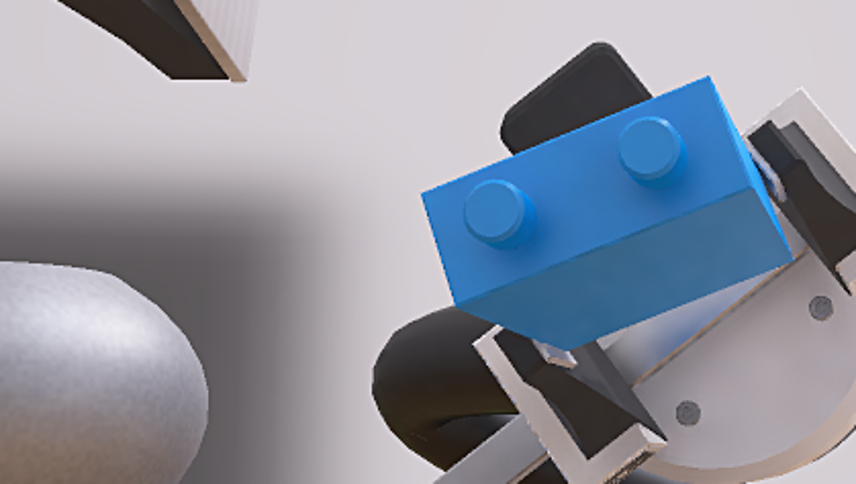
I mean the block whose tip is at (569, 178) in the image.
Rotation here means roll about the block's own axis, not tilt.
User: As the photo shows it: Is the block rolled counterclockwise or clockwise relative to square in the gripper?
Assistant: clockwise

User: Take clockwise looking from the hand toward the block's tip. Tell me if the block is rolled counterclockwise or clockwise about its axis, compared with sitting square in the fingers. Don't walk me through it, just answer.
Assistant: counterclockwise
